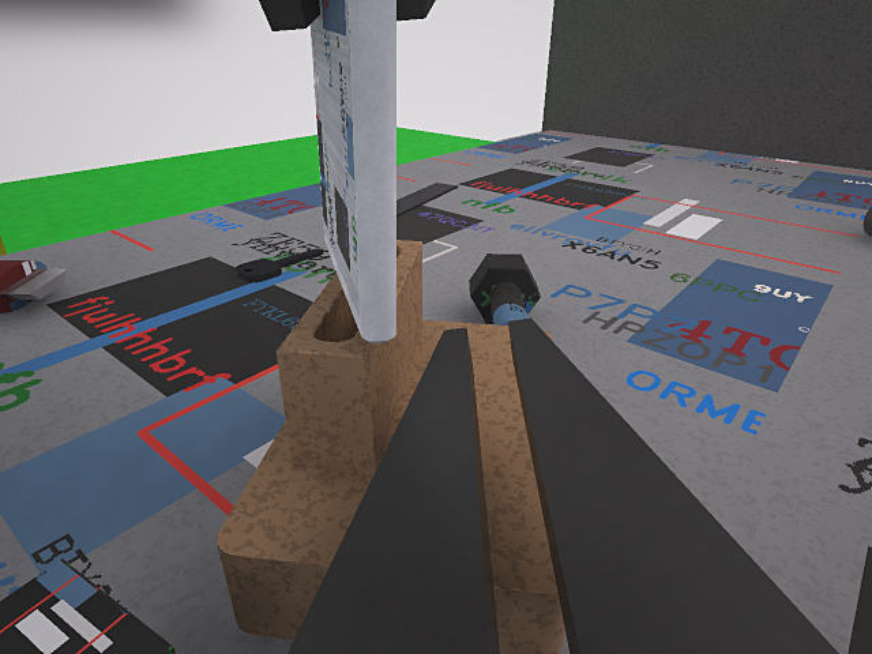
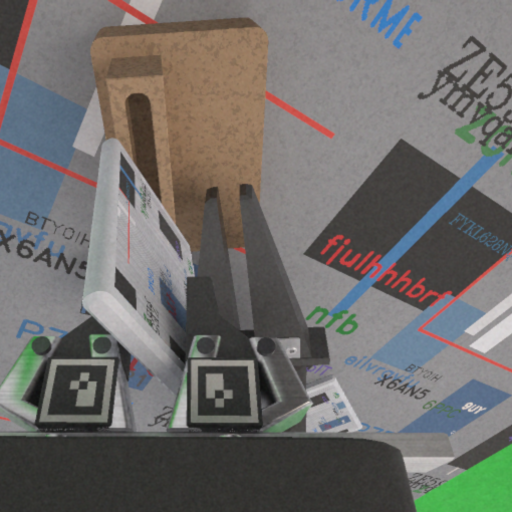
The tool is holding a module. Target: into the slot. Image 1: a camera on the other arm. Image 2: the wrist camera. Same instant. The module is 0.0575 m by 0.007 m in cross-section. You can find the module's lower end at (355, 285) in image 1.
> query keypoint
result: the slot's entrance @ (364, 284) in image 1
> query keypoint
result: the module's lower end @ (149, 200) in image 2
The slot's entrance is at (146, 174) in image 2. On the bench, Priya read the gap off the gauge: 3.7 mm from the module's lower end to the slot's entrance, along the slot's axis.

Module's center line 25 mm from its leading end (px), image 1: (350, 179)
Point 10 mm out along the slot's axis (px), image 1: (362, 246)
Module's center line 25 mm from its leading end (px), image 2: (152, 236)
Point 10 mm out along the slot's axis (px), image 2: (146, 186)
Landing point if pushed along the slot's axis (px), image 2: (149, 196)
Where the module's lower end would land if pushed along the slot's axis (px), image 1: (355, 299)
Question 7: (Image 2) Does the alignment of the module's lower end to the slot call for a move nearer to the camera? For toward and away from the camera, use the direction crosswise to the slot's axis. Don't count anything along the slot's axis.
Yes
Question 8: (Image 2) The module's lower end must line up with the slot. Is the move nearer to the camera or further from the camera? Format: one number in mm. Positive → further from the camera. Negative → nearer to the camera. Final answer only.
-9.2
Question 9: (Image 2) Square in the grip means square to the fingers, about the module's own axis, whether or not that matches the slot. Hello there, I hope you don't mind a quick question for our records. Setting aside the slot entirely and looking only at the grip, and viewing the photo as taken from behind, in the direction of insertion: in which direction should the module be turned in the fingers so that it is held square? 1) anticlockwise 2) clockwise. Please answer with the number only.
2
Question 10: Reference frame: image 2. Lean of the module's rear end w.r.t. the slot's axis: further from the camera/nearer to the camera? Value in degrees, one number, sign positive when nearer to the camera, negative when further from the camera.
-1
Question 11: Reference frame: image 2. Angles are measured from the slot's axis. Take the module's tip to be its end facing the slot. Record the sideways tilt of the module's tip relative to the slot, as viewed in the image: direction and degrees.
Left, 2°
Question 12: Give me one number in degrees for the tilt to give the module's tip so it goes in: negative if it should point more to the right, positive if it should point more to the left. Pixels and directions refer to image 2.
-2°
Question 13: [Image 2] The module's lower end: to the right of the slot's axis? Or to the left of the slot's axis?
Right
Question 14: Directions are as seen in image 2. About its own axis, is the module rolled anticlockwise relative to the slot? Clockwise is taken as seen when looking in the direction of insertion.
Yes
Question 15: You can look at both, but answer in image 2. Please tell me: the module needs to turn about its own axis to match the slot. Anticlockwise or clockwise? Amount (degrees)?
25° clockwise
